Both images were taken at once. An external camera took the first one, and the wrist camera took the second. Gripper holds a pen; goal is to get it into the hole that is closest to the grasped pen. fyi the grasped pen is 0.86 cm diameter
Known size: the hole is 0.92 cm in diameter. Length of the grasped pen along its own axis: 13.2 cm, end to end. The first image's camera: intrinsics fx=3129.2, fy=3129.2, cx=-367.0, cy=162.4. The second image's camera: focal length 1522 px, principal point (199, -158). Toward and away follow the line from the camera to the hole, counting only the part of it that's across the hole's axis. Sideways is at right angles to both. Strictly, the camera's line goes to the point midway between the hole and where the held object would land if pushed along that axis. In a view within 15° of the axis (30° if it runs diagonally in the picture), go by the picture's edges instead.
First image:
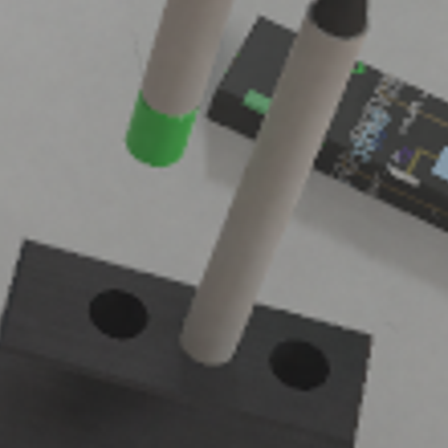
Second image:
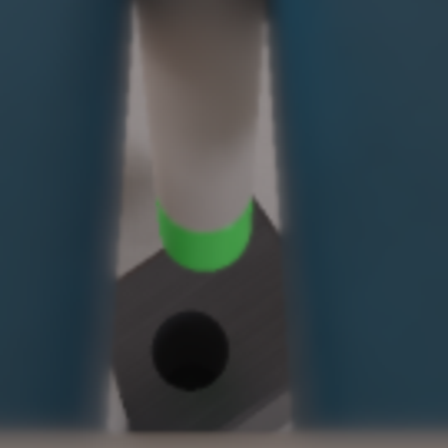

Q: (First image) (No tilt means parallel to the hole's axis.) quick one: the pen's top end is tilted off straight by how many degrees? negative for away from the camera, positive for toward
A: +3°

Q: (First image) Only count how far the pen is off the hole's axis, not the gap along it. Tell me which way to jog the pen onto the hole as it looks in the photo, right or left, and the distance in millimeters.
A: Right, 3.3 millimeters

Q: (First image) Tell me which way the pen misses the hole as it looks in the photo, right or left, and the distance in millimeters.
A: Left, 3.3 millimeters

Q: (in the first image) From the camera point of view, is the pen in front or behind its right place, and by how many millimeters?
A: In front, 2.4 mm

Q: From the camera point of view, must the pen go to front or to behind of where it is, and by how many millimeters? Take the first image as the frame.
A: To behind, 2.4 mm

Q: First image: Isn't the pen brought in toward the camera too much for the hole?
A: Yes
